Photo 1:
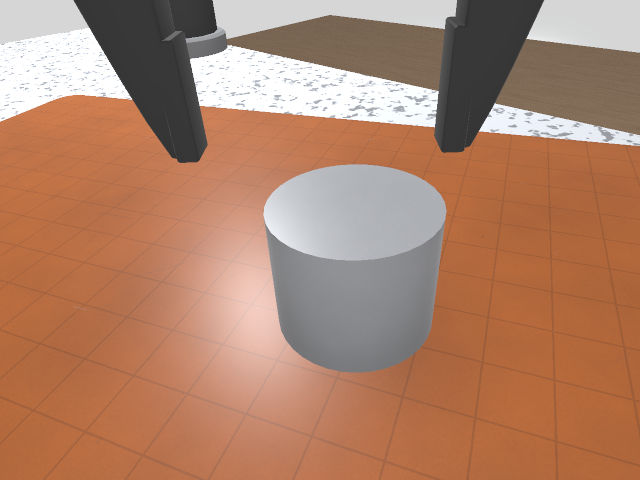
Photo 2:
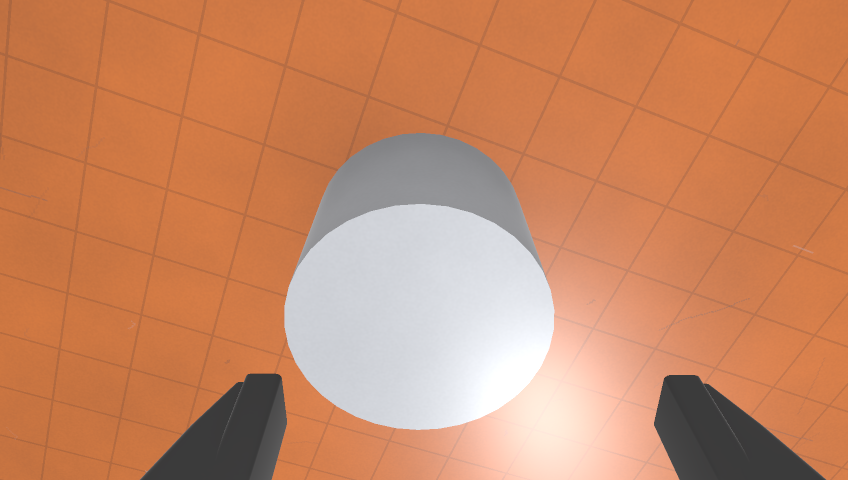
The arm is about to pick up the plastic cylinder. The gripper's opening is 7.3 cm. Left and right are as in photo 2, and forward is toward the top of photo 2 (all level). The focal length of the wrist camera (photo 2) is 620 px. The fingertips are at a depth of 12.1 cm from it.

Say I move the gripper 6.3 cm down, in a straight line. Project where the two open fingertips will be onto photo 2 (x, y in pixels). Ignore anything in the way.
(328, 250) and (583, 251)

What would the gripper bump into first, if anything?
The plastic cylinder

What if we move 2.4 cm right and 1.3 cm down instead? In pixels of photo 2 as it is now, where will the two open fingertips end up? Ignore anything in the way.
(408, 358) and (748, 360)

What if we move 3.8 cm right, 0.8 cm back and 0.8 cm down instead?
(474, 401) and (816, 402)
